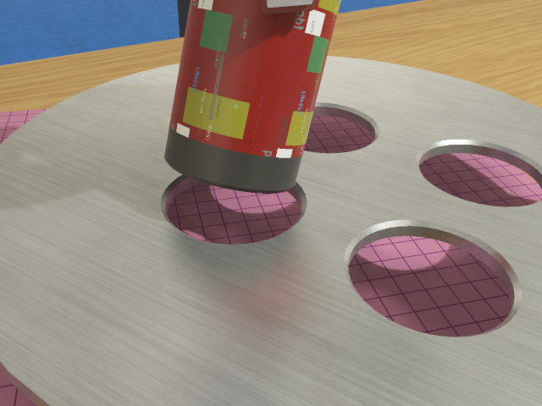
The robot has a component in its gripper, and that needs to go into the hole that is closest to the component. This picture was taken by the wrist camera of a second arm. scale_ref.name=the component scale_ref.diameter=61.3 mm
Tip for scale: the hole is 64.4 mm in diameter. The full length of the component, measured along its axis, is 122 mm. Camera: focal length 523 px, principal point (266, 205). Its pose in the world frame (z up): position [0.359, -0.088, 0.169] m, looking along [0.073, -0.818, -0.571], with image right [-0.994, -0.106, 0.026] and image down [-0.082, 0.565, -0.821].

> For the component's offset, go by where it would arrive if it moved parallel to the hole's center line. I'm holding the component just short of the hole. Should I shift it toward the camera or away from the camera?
I should shift it toward the camera.

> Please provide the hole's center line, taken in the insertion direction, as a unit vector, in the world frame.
[0.00, 0.00, -1.00]

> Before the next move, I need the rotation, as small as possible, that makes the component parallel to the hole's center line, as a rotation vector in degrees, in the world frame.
[-19, 9, 0]

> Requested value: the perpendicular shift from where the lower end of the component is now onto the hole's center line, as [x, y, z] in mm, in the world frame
[-2.4, 2.9, 0.0]

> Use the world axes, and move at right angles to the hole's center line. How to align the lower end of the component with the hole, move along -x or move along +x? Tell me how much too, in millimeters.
2.4 mm -x

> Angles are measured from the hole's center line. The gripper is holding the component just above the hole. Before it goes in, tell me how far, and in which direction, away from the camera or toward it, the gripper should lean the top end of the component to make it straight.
17 degrees, toward the camera

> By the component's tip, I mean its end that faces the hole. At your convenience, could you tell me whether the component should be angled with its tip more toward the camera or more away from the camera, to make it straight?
Away

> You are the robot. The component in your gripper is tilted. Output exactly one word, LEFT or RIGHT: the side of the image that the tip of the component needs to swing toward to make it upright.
RIGHT

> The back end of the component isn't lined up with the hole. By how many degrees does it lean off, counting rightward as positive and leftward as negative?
+12°

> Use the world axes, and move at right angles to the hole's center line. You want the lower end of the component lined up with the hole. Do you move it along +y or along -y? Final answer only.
+y

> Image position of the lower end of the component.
(229, 172)

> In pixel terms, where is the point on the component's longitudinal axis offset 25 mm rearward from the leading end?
(241, 119)

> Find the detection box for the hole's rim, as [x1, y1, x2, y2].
[165, 164, 302, 241]

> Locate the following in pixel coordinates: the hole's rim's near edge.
(235, 241)

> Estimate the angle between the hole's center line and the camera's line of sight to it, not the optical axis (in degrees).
56

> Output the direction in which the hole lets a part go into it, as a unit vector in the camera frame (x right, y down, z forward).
[-0.03, 0.82, 0.57]

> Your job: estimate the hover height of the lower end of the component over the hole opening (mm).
12.5

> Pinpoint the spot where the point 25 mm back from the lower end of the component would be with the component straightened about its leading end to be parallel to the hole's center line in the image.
(229, 123)

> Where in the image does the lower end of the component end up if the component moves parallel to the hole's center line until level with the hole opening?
(230, 194)
